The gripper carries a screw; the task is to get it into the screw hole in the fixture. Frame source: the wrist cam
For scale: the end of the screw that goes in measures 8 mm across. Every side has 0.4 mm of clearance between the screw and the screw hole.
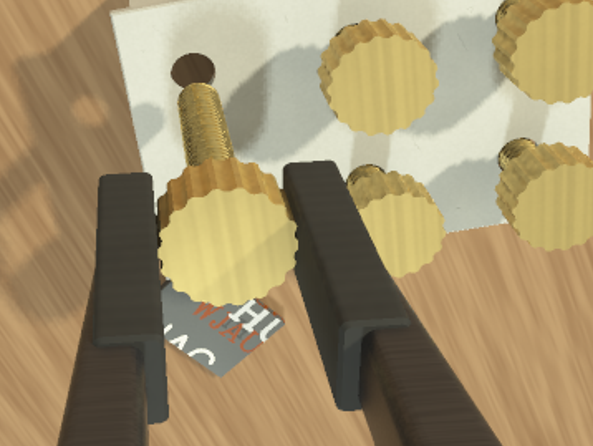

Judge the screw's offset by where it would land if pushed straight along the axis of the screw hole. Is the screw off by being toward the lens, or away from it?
Away from the lens, 0.9 mm.

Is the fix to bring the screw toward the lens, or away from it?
Toward the lens, 0.9 mm.
